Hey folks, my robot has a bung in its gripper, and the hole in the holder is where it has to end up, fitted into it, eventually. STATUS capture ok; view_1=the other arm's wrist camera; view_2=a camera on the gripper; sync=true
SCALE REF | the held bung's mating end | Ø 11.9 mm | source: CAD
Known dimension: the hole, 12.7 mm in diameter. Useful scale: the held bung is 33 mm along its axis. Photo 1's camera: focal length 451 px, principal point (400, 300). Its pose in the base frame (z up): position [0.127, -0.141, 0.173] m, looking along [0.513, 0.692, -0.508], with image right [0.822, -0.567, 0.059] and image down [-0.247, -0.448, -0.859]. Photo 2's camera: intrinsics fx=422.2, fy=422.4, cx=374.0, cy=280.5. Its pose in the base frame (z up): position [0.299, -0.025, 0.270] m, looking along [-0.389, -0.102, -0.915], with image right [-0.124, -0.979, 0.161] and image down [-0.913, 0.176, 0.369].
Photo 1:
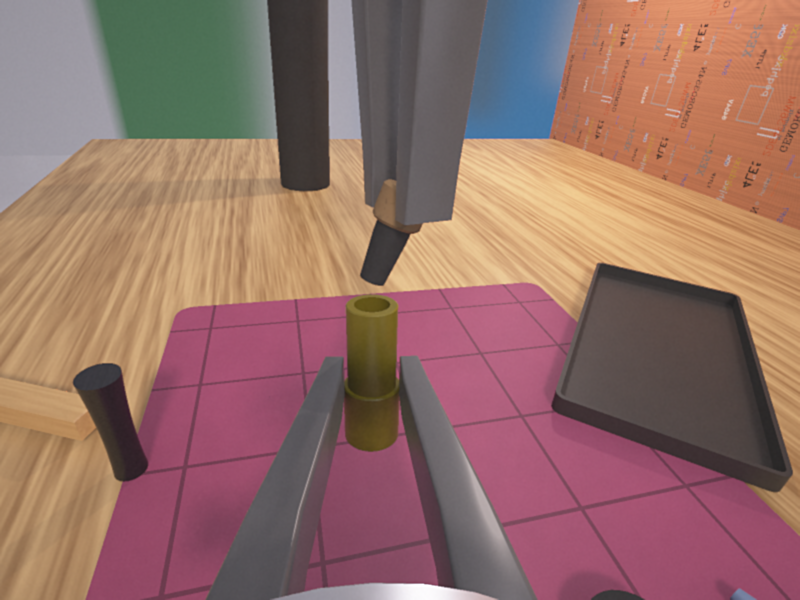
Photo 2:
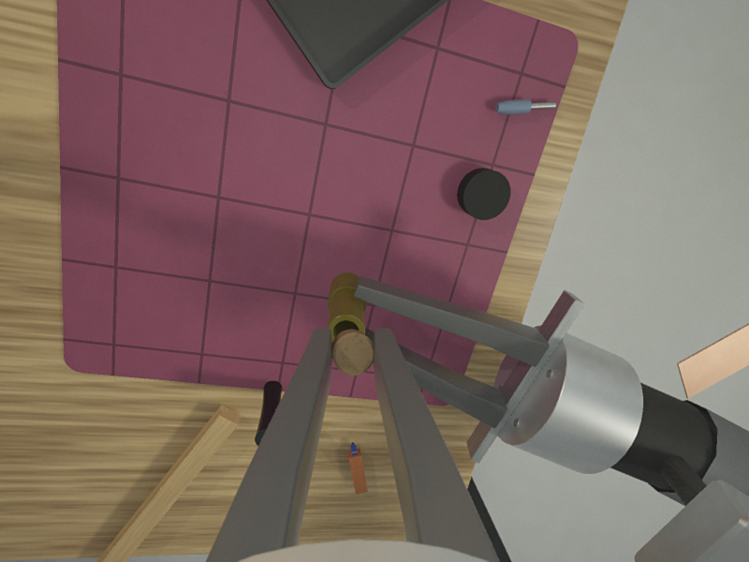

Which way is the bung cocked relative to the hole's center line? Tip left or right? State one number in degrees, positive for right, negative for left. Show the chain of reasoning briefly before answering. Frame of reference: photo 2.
Tip at (345, 341)
30 mm back along its center line: (353, 353)
If it were straight, that would be at (344, 378)
The difference has a component of 8.2 px right
At about 2.56 px/mm, that's 8.2 / 2.56 = 3.2 mm
Its tail end leans asin(3.2 / 30) = 6° that way, so its tip points left
=> -6

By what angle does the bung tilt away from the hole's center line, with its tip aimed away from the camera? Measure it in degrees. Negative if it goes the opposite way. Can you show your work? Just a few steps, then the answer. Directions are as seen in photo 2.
Tip at (345, 341)
30 mm back along its center line: (353, 353)
If it were straight, that would be at (344, 378)
The difference has a component of 22.8 px toward the camera
At about 2.22 px/mm, that's 22.8 / 2.22 = 10.3 mm
Its tail end leans asin(10.3 / 30) = 20° that way, so its tip points away from the camera
=> 20

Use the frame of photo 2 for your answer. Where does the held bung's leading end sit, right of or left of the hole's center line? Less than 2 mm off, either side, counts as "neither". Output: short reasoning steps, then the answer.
Tip at (345, 341), hole at (346, 332)
Gap along the axis ≈ 9.2 mm
Pushed straight in, it lands at (346, 332)
Its miss has a component of 0.1 px left
Scale that way ≈ 2.09 px/mm
Offset = 0.1 / 2.09 = 0.0 mm
=> neither

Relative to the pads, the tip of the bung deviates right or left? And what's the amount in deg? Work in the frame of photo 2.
7 deg left

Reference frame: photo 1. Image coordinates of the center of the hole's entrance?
(372, 304)

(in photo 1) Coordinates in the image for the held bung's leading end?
(372, 279)

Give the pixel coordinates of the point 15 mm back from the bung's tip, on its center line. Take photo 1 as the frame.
(388, 239)

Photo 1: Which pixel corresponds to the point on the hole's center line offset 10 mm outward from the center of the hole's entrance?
(372, 277)

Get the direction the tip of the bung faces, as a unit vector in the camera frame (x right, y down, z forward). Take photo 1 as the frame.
[-0.38, 0.86, 0.34]

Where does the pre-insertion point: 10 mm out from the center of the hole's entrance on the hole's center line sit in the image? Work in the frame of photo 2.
(345, 342)

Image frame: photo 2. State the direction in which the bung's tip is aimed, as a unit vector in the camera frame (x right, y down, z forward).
[-0.17, -0.01, 0.99]

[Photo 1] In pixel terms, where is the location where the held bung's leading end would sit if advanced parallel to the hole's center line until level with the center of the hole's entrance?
(372, 304)
